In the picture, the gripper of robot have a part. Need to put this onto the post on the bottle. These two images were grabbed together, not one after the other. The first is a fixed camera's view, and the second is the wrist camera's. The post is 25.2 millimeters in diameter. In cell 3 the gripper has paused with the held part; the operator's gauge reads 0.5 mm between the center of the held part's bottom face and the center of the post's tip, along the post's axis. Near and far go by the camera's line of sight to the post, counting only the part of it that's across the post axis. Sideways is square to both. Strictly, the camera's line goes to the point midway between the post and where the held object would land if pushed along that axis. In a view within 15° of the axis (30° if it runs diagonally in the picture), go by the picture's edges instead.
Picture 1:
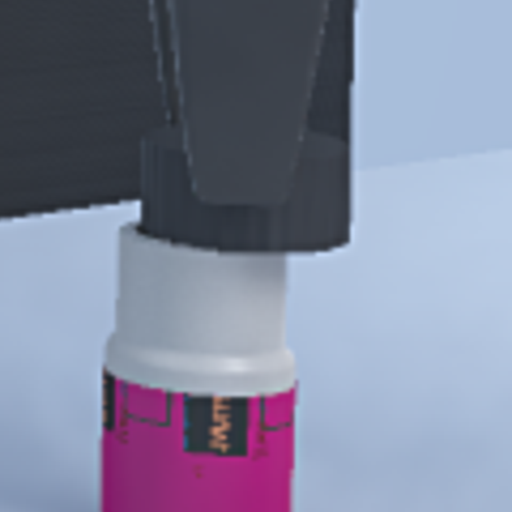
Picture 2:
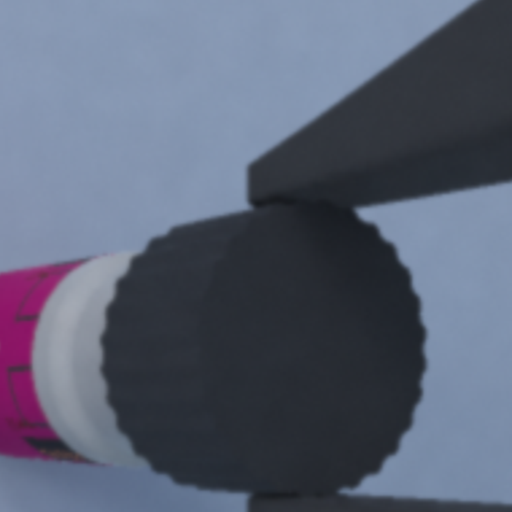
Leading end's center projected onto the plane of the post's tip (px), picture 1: (244, 235)
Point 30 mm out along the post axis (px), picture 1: (207, 44)
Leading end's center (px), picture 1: (244, 232)
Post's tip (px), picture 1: (202, 233)
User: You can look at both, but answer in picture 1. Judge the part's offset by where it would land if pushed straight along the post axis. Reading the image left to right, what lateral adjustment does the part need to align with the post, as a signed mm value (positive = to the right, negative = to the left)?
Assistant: -6 mm
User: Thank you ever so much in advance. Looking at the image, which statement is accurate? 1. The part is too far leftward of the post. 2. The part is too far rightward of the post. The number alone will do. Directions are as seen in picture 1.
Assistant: 2
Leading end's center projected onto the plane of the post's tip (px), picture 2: (207, 355)
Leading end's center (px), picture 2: (211, 355)
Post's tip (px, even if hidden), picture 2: (251, 355)
